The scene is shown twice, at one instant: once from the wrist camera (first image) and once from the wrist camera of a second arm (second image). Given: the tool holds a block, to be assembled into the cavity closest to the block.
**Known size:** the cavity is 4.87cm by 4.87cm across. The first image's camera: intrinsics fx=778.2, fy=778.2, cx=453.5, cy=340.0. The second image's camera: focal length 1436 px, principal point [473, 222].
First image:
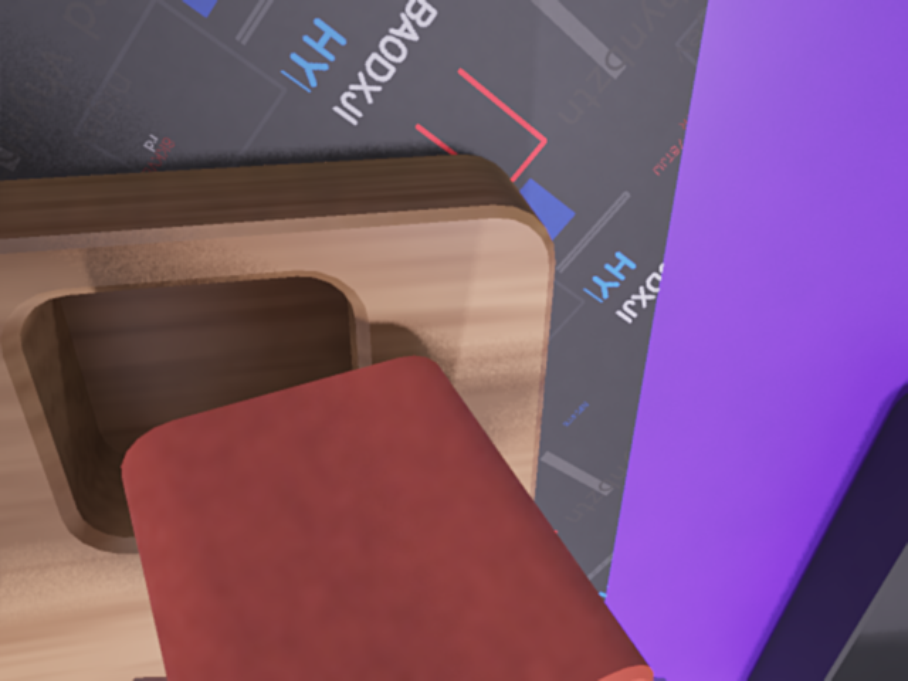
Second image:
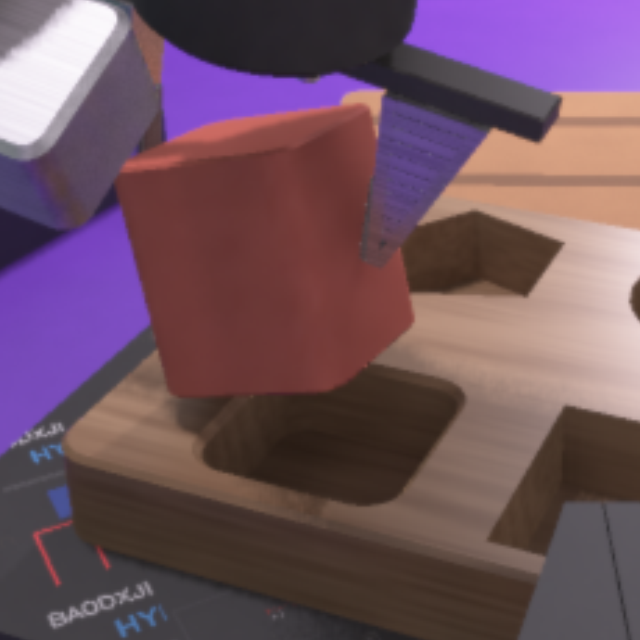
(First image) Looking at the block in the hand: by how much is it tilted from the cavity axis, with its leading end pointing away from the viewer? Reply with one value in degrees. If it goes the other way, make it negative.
-6
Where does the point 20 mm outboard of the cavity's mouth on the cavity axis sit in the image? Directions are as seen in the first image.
[201, 513]
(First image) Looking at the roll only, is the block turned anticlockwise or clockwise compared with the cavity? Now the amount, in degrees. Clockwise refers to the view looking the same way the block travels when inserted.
0°
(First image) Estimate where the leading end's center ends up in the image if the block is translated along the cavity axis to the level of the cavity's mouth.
[300, 453]
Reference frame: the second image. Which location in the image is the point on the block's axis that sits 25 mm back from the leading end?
[272, 257]
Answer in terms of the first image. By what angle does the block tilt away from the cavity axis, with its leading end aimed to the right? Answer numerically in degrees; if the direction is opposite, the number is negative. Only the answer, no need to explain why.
-16
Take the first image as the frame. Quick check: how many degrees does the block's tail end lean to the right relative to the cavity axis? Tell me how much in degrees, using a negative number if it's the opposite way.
+16
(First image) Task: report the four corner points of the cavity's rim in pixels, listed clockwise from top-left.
[1, 307], [353, 277], [369, 514], [86, 552]
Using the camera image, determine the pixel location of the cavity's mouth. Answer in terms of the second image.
[332, 421]
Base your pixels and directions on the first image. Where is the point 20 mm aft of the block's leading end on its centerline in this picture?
[346, 595]
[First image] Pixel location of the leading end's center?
[302, 493]
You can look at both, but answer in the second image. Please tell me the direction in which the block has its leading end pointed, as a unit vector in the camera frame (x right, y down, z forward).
[0.19, 0.95, 0.24]
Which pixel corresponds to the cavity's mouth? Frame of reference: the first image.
[210, 424]
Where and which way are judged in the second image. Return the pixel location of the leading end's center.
[295, 356]
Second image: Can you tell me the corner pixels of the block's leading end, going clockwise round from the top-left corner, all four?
[161, 398], [261, 326], [421, 317], [335, 393]
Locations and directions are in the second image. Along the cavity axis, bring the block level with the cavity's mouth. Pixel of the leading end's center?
[297, 391]
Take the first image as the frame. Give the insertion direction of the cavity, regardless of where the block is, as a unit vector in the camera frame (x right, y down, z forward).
[-0.20, -0.53, 0.83]
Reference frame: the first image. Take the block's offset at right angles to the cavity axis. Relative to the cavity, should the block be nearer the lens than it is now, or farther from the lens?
Nearer
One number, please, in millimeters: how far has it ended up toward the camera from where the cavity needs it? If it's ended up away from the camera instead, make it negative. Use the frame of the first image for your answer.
-6.3 mm
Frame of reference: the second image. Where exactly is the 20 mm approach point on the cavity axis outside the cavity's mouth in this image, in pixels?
[329, 348]
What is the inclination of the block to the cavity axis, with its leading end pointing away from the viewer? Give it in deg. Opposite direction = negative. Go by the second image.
-14
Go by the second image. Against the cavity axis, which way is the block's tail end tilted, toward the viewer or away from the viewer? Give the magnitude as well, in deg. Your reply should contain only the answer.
14° away
